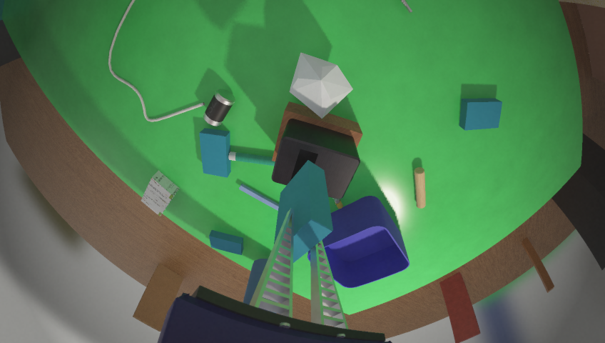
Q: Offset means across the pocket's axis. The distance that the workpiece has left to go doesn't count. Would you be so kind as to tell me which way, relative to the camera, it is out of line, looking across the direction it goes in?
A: Toward the camera
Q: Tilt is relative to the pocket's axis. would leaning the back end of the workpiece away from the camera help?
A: yes
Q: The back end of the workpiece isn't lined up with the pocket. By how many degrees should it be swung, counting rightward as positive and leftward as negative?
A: -4.0°
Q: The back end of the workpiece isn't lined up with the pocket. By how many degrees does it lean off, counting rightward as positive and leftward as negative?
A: +4.0°
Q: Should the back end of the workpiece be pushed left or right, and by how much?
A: Left, 4.0°
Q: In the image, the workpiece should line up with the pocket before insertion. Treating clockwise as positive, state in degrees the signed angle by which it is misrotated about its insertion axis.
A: +20.4°
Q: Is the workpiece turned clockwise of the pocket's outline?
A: Yes.
